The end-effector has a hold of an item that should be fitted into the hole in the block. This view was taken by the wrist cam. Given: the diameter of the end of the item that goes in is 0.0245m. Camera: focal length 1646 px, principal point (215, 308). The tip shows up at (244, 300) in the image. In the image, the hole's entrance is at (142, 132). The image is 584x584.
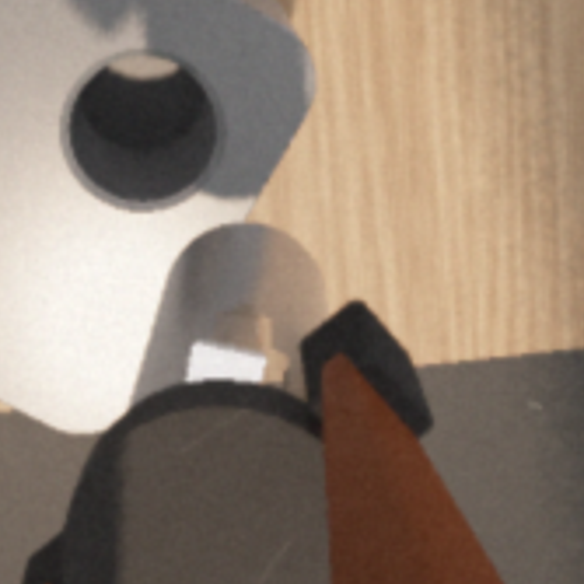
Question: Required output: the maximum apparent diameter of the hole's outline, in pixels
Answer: 149 px
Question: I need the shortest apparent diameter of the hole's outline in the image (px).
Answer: 145 px
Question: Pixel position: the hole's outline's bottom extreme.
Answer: (143, 204)
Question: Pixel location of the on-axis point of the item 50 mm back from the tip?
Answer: (234, 404)
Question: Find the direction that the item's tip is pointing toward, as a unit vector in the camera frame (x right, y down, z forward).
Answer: [0.04, -0.25, 0.97]
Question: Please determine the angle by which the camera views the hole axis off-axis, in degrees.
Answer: 12°
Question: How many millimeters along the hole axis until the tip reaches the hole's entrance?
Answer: Hard to tell when looking along the axis: about 20 to 50 mm. A look from the side would settle it.
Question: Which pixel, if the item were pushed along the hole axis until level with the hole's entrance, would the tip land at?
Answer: (228, 223)
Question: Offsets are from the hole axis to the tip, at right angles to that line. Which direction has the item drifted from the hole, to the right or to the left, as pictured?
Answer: It has drifted to the right.
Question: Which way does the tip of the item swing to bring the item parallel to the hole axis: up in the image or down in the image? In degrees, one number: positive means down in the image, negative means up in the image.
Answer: -4
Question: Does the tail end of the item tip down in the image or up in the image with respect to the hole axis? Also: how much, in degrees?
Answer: Up, 4°
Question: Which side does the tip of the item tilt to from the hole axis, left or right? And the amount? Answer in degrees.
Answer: Right, 5°
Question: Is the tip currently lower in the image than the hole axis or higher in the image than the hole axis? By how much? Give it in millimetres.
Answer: Lower, 16.3 mm
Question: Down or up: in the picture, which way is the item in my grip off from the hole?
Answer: down
